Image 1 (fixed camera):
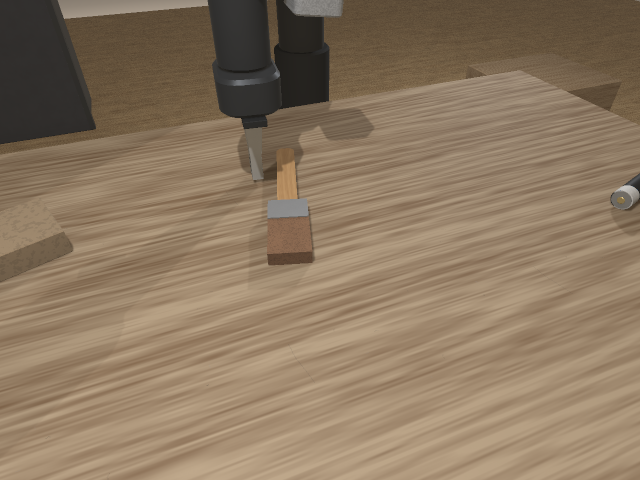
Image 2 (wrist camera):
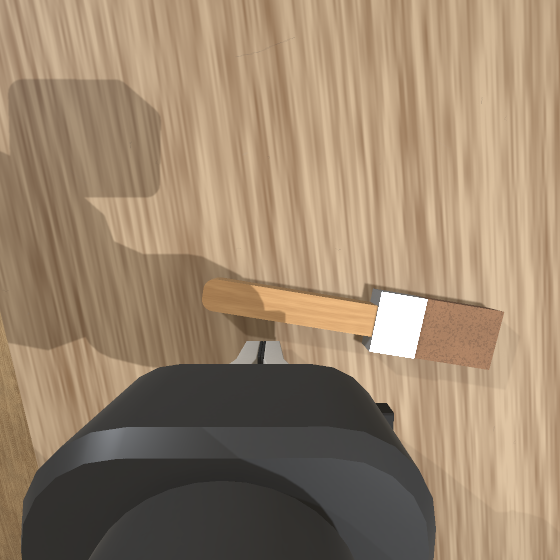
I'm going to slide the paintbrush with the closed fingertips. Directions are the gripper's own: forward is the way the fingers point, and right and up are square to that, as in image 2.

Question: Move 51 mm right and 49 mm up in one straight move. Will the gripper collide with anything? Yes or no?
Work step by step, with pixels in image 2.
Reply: Path of the gripper's tip: (263, 349) to (351, 267)
Height above the table: 5 mm to 5 mm
After 18 mm, a finger hits the paintbrush at (302, 325).
Answer: Yes
